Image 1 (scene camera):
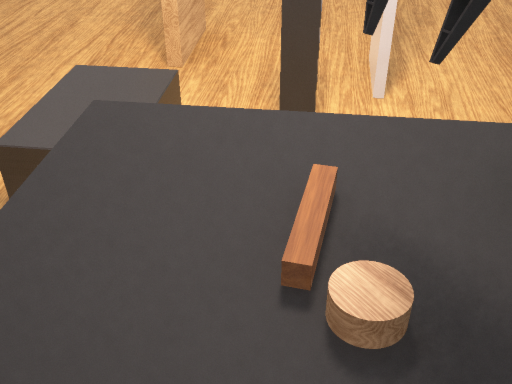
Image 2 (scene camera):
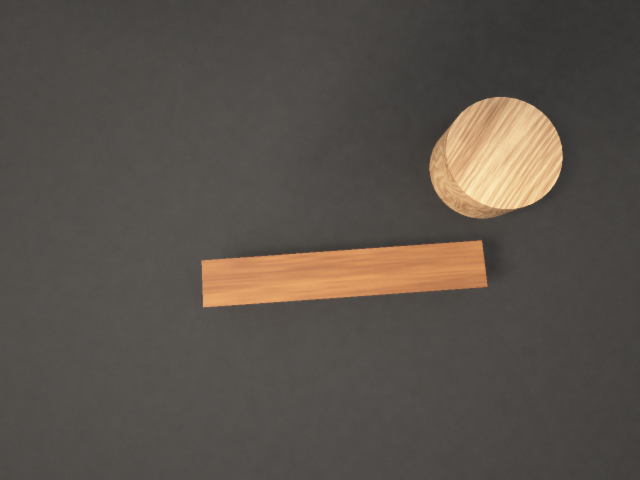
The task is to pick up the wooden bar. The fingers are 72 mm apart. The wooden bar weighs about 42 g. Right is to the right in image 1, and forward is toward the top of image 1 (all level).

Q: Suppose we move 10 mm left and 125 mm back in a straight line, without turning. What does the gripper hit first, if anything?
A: Nothing
